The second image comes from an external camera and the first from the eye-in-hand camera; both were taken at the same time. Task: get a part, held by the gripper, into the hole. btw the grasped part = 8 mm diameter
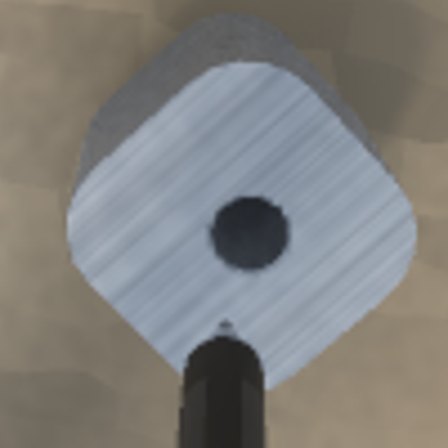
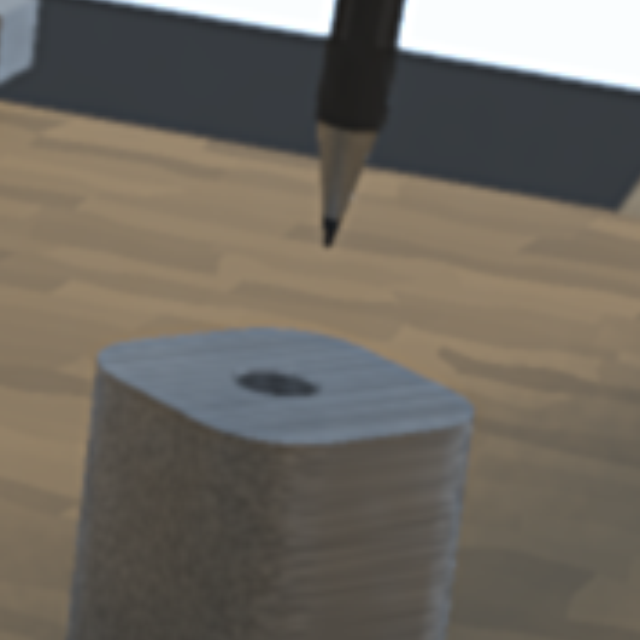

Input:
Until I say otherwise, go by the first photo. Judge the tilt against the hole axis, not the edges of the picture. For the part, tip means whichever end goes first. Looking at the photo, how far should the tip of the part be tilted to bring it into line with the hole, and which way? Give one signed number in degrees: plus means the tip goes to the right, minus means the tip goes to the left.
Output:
-3°

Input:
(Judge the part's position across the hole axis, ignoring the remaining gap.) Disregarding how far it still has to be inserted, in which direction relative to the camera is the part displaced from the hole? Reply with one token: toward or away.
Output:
away

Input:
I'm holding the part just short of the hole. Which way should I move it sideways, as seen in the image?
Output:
Right.

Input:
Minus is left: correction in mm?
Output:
4.4 mm
